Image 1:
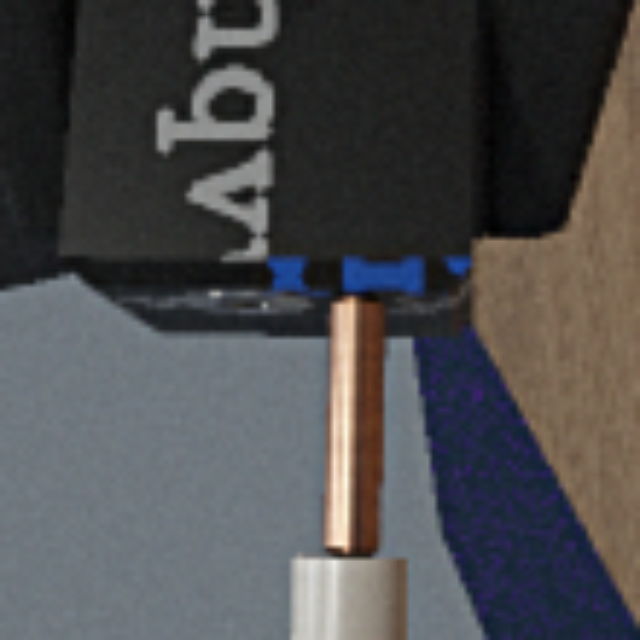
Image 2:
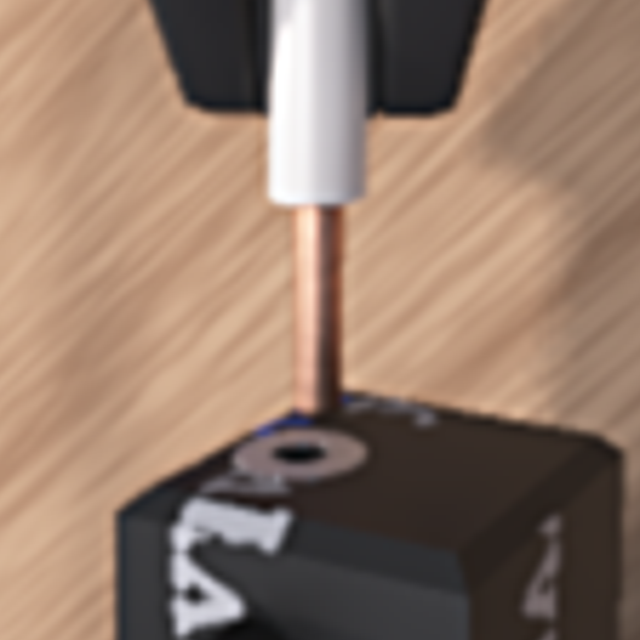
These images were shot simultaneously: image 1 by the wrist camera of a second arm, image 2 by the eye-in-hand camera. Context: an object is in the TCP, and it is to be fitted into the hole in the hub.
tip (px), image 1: [358, 297]
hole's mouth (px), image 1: [246, 302]
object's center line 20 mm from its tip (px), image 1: [350, 587]
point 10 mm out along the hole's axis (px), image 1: [239, 439]
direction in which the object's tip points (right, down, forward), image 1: [0.01, -0.97, 0.24]
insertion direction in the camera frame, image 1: [0.01, -0.97, 0.24]
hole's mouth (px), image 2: [300, 453]
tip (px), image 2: [318, 410]
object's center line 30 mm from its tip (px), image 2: [321, 48]
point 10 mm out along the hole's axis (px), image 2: [301, 325]
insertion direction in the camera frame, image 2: [-0.02, 0.99, 0.11]
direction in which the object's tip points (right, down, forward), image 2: [-0.02, 0.99, 0.11]
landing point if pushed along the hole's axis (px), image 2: [318, 412]
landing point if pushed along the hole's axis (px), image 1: [358, 294]
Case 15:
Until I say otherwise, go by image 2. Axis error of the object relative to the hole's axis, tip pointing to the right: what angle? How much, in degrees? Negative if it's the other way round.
0.0
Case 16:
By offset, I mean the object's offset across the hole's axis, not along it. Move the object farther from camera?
No
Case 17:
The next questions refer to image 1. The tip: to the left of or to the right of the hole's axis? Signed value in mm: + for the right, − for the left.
8
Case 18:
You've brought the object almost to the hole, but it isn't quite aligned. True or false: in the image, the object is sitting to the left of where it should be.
False
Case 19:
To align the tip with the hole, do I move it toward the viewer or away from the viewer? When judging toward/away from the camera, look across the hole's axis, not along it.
away
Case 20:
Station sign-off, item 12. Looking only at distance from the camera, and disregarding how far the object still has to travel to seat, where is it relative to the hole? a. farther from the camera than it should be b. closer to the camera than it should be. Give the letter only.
b
